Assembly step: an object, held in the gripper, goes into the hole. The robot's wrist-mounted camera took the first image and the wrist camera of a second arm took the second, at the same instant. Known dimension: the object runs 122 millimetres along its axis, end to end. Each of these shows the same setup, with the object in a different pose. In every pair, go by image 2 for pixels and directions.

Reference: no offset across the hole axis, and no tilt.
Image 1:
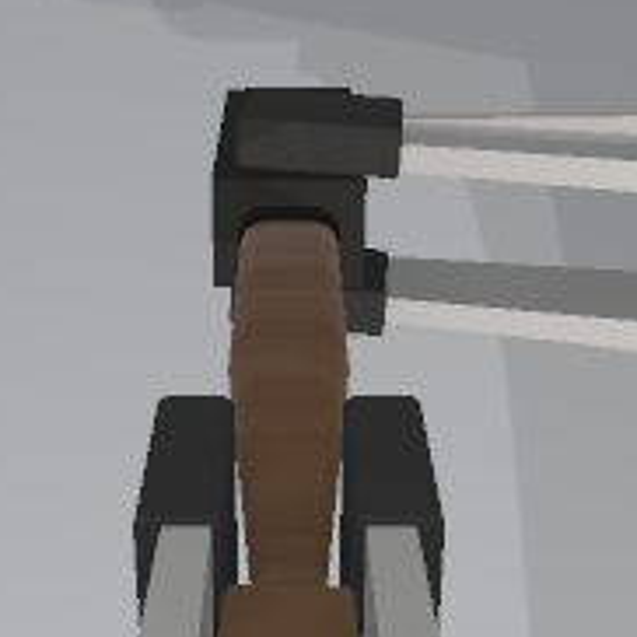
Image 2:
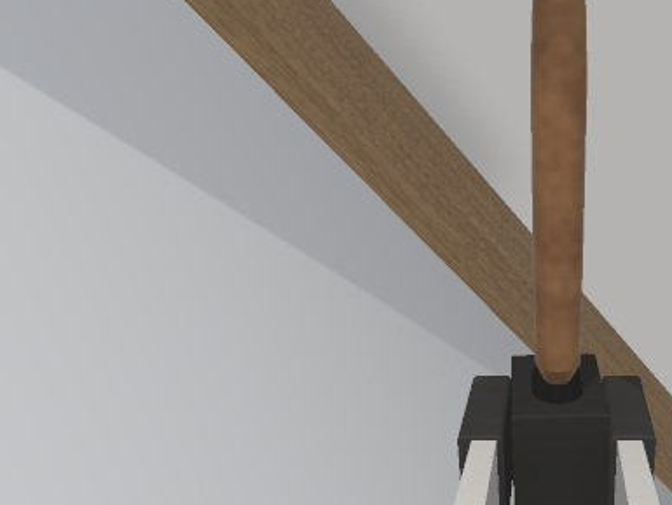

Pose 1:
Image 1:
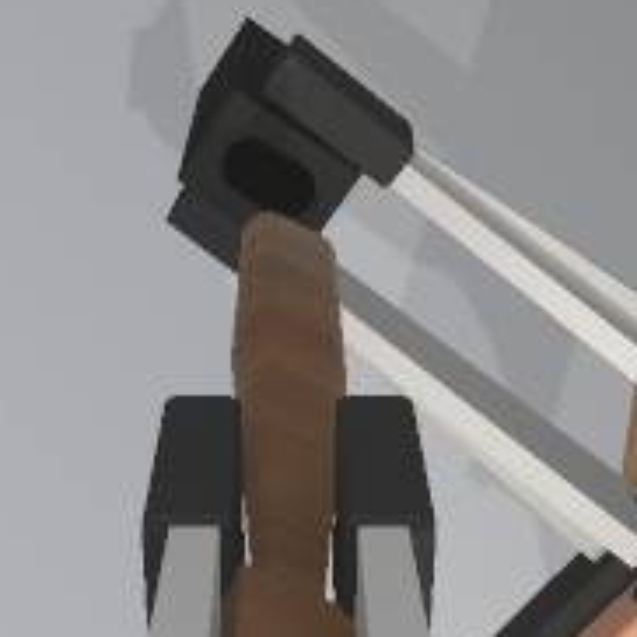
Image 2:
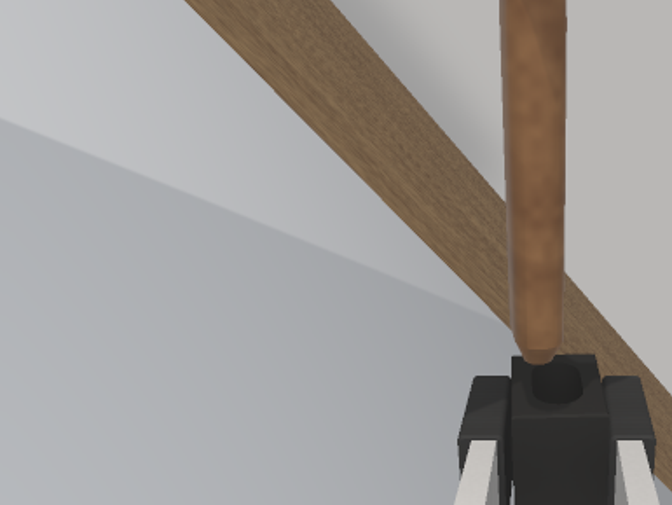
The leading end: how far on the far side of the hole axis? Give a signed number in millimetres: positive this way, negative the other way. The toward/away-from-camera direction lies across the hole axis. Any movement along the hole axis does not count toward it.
-6.3
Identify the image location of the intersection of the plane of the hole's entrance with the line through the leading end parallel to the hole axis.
x=536, y=400

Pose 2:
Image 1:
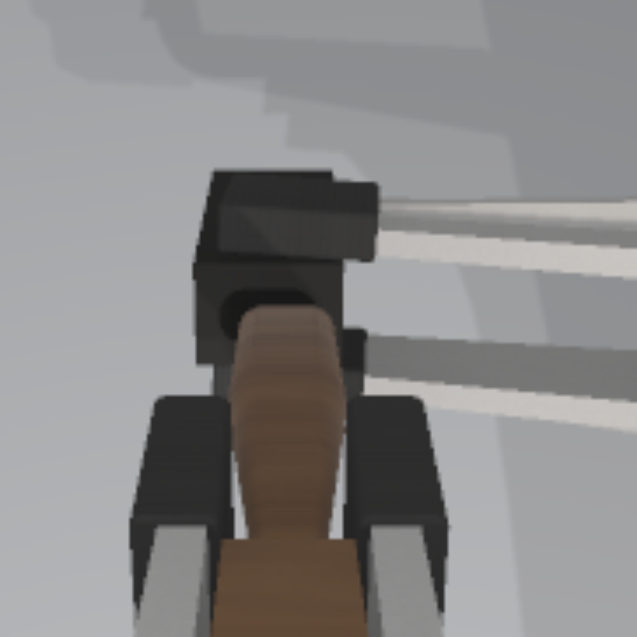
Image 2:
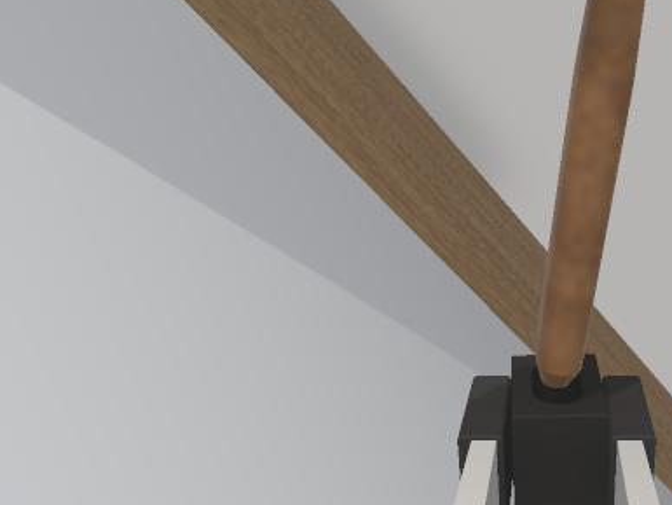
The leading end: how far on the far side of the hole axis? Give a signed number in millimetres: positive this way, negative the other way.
-2.7
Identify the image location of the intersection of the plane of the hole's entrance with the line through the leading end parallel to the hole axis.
x=554, y=389

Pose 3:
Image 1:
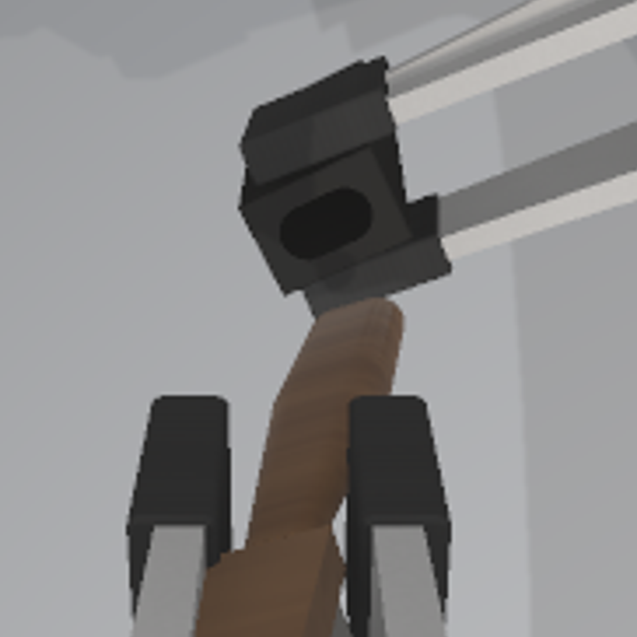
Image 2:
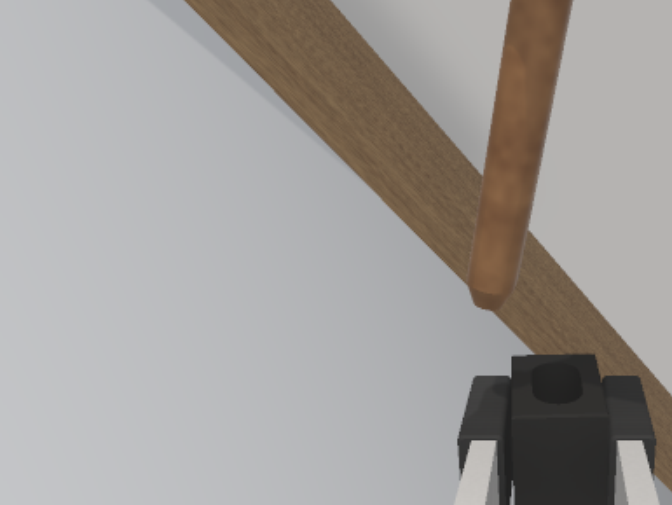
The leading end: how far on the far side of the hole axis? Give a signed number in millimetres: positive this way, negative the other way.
-0.3
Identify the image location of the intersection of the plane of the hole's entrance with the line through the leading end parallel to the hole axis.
x=493, y=384
